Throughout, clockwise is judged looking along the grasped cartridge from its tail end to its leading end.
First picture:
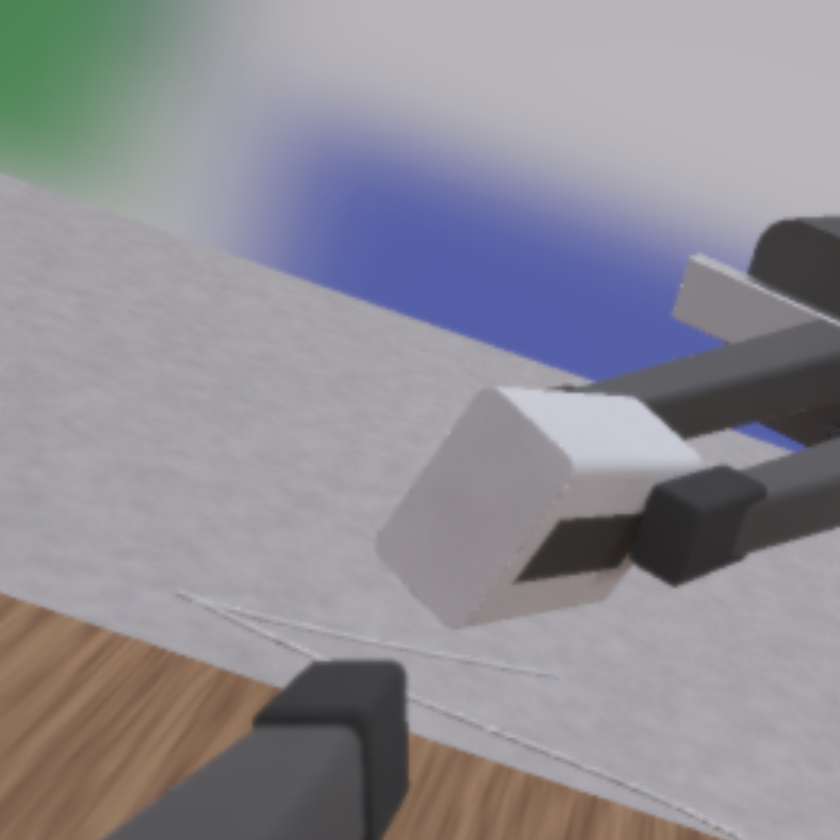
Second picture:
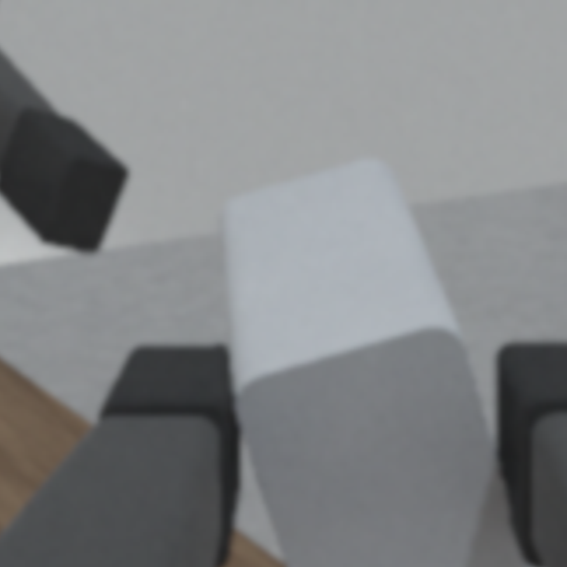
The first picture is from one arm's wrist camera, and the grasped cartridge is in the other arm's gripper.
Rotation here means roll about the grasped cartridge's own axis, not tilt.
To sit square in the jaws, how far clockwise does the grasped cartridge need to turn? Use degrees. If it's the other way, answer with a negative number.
15
